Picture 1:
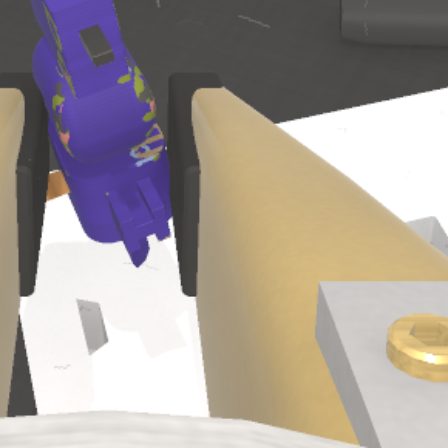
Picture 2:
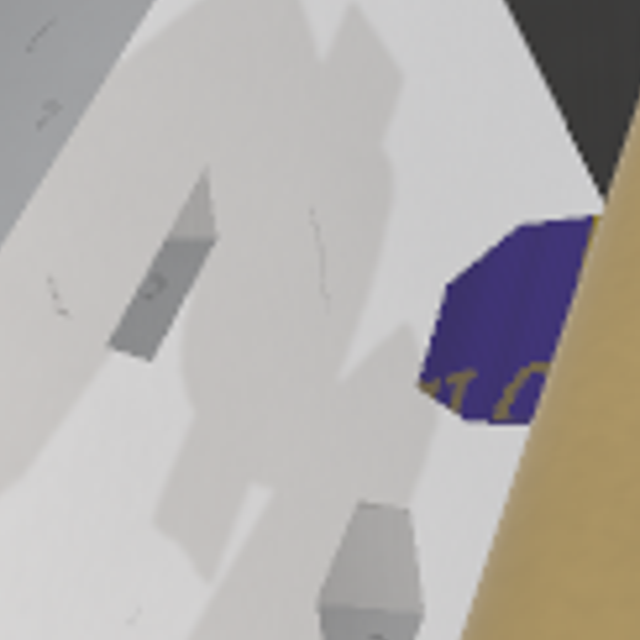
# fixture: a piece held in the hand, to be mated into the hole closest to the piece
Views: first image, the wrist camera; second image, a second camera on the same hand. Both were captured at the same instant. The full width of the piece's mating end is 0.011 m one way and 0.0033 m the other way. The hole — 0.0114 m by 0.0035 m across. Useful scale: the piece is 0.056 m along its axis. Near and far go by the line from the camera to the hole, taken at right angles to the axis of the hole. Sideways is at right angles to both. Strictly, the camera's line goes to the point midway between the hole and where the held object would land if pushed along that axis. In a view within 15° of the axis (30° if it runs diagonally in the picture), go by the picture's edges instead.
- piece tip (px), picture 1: [136, 253]
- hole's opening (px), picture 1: [93, 324]
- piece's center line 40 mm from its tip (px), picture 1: [84, 58]
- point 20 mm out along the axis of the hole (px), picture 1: [80, 243]
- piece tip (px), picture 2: [440, 344]
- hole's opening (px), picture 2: [171, 275]
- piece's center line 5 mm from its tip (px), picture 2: [519, 336]
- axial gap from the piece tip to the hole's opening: 11.6 mm
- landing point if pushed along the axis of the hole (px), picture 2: [259, 340]
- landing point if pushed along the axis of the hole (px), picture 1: [140, 298]
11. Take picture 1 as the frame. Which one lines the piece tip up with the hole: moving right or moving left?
left
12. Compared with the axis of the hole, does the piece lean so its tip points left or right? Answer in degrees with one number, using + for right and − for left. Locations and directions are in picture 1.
6
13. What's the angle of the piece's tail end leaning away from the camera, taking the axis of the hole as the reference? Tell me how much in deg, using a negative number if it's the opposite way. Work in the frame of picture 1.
1
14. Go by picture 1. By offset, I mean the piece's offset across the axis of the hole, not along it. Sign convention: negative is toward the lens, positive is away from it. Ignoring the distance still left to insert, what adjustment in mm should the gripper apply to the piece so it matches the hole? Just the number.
-3.7
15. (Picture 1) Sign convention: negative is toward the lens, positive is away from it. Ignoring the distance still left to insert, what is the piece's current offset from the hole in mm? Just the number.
3.7
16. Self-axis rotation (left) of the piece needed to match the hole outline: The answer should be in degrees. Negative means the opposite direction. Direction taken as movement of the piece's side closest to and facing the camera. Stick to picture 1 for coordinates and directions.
6
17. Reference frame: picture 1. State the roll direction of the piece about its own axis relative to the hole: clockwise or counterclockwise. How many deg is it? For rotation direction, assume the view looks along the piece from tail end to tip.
counterclockwise, 6°
